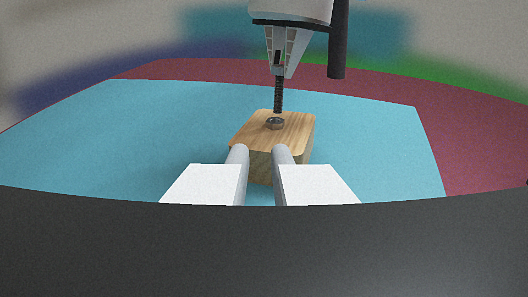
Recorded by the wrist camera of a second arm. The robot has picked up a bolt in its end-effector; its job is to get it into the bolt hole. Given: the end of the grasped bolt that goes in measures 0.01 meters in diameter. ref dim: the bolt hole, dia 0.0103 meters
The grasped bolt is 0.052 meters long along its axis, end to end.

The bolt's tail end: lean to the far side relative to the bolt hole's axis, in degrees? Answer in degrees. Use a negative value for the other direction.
3
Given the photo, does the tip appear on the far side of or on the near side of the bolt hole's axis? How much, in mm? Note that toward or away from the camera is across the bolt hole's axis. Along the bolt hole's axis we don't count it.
Unclear from this view: somewhere between 2 mm to the near side and 10 mm to the far side. A closer look or another angle would help.
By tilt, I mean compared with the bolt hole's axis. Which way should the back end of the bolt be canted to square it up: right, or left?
It should be canted left.
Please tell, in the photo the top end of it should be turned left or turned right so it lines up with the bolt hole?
left
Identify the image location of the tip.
(277, 112)
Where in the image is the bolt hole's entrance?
(275, 120)
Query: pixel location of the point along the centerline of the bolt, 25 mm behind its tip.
(278, 90)
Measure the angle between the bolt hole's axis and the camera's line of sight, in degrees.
66
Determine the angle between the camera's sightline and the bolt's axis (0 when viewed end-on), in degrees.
70
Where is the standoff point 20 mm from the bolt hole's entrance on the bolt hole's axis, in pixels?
(275, 103)
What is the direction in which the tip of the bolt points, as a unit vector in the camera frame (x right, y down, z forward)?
[-0.04, 0.89, 0.46]
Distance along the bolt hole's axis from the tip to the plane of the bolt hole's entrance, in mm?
9 mm
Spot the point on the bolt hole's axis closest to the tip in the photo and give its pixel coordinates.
(275, 113)
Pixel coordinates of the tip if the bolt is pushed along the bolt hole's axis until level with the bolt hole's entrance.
(277, 120)
